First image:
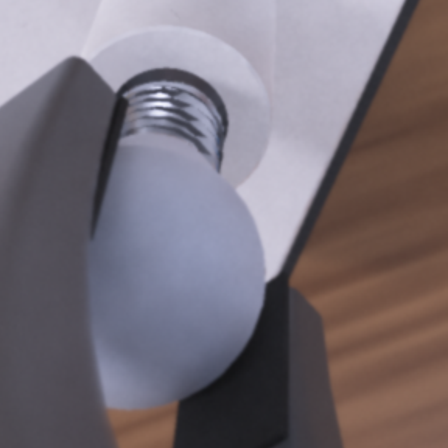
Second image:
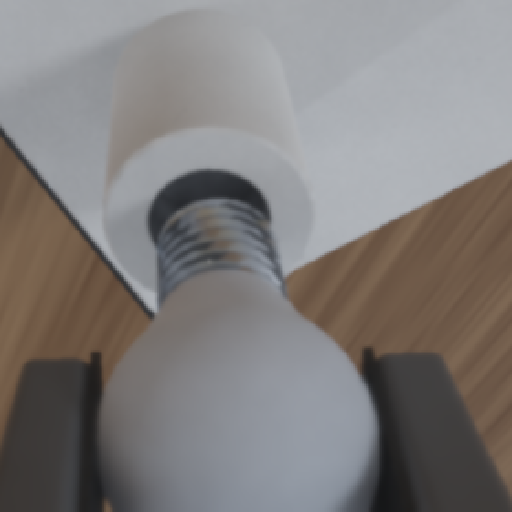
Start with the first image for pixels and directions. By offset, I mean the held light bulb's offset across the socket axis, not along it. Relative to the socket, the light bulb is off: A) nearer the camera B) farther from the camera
A
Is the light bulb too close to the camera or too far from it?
Too close
